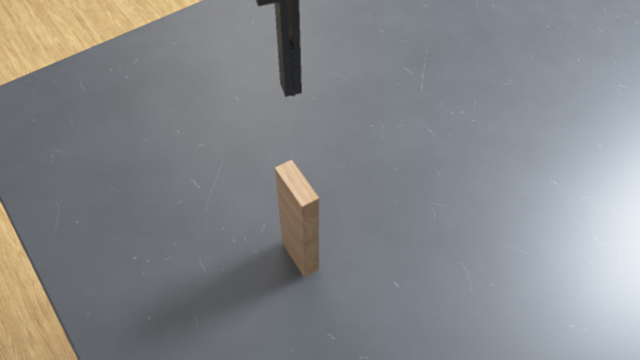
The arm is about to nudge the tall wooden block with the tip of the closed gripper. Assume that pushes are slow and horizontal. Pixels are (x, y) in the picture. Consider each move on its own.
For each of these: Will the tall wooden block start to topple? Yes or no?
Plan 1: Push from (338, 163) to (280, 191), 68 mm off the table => Yes
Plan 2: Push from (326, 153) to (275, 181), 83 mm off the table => Yes
